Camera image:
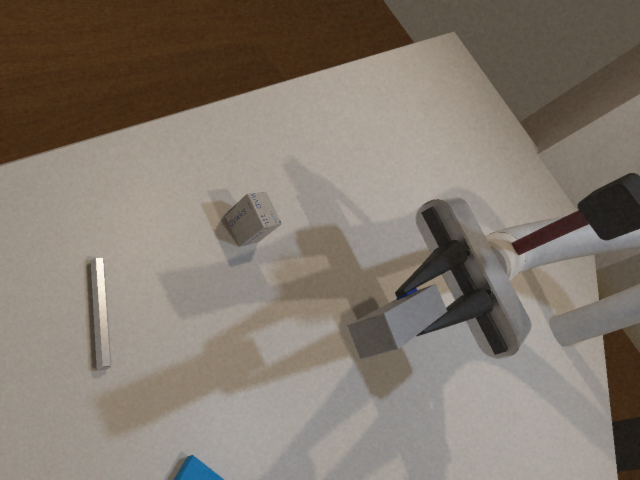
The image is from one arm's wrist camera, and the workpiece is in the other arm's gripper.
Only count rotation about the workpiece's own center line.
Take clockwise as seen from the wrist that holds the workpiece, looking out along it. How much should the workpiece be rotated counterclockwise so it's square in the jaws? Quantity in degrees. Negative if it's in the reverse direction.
-5

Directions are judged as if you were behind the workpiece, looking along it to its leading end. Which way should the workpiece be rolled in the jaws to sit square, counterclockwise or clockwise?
clockwise

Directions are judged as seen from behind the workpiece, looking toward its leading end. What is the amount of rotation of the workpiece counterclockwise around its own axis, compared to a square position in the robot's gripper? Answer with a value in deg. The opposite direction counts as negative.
5
